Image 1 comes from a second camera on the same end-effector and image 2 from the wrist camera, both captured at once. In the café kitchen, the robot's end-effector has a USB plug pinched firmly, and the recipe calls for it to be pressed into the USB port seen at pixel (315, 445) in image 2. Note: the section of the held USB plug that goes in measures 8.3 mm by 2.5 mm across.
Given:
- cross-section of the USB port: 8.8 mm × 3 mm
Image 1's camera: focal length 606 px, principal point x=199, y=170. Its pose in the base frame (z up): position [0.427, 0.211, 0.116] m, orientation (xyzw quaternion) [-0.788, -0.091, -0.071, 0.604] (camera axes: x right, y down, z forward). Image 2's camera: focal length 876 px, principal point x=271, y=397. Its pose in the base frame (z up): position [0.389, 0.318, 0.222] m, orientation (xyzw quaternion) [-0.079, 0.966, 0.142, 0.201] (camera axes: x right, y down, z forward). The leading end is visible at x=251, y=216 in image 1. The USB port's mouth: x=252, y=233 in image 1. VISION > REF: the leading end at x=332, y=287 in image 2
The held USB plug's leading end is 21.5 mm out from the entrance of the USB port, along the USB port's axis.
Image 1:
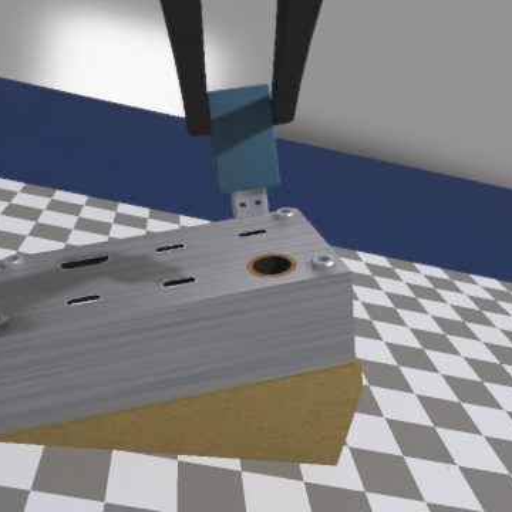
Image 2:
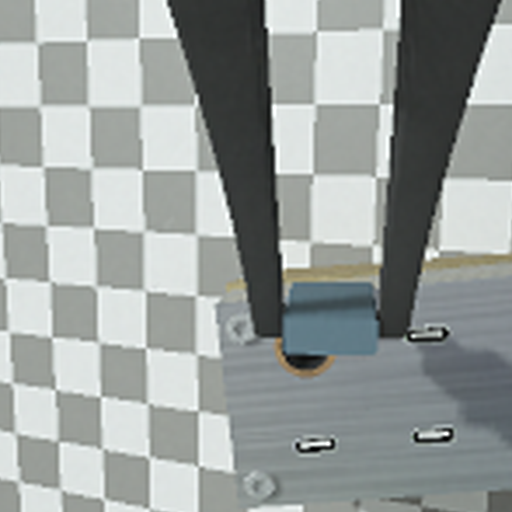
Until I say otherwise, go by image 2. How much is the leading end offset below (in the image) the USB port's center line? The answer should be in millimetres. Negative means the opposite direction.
-36

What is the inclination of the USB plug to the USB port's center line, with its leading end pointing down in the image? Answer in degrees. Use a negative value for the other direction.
-8

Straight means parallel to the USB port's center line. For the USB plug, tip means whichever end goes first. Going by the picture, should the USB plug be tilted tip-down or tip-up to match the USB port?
tip-down

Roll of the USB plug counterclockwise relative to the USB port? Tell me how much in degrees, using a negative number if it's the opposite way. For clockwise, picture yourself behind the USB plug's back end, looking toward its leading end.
-6

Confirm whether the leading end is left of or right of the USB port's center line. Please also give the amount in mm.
3 mm right
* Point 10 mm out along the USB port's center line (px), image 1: x=249, y=203
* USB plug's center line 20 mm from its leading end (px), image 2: x=331, y=318
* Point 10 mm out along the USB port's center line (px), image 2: x=314, y=459
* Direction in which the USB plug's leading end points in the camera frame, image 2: [0.07, -0.36, 0.93]
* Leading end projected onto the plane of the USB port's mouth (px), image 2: x=333, y=276
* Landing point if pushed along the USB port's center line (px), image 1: x=259, y=295

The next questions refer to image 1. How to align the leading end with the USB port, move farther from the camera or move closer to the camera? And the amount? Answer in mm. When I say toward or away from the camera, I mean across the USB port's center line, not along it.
37 mm farther
